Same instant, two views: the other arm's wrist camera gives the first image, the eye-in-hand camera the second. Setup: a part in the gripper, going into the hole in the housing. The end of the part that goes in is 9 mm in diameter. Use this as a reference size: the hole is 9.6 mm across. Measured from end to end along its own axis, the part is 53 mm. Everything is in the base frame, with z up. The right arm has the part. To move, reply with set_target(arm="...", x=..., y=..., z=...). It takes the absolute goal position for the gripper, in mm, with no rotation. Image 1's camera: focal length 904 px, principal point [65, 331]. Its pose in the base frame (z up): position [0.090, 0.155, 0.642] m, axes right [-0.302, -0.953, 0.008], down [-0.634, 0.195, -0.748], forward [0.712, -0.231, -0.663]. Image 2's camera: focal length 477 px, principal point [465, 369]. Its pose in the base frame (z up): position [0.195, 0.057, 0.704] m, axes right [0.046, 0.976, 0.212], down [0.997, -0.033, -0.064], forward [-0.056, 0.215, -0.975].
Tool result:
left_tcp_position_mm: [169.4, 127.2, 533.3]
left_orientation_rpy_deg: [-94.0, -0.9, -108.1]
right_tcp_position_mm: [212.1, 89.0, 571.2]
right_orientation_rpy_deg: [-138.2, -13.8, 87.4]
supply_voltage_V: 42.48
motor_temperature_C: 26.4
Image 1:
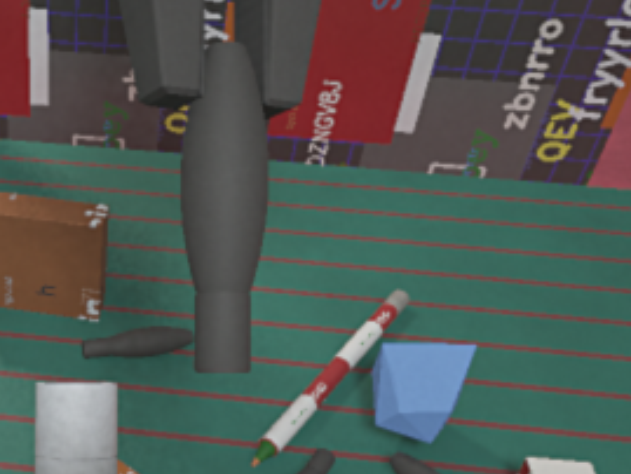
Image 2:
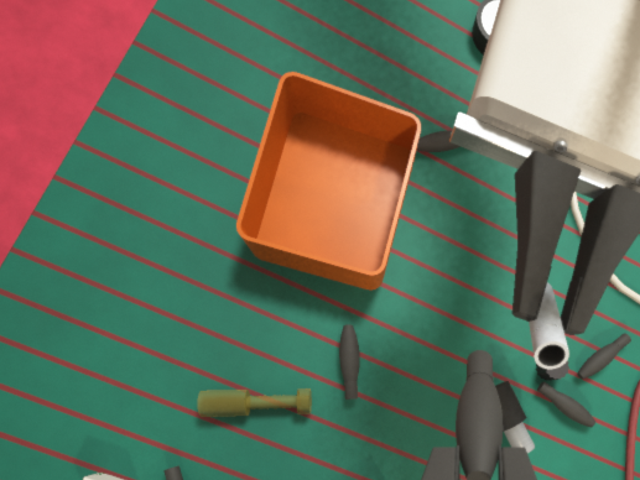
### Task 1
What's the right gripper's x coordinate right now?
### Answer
212.1 mm

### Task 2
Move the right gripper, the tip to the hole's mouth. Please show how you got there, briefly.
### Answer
Now at [212.1, 89.0, 571.2]
Move by [-0.4, 24.9, 5.3]
x: 212.1 - 0.4 = 211.7
y: 89.0 + 24.9 = 113.9
z: 571.2 + 5.3 = 576.5
Answer: set_target(arm="right", x=211.7, y=113.9, z=576.5)
